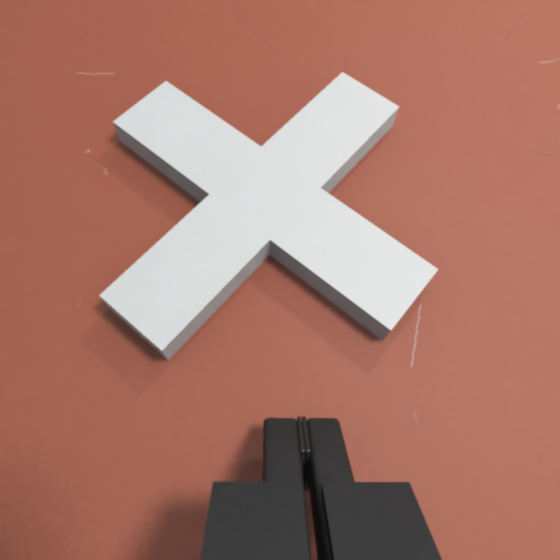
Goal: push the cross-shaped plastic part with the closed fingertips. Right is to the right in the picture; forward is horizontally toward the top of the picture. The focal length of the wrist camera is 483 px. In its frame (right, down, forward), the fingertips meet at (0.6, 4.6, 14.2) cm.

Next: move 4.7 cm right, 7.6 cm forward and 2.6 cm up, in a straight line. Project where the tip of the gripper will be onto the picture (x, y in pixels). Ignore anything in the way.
(452, 173)

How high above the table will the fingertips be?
3.2 cm

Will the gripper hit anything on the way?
No

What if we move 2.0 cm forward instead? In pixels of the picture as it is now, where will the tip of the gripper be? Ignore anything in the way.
(299, 368)
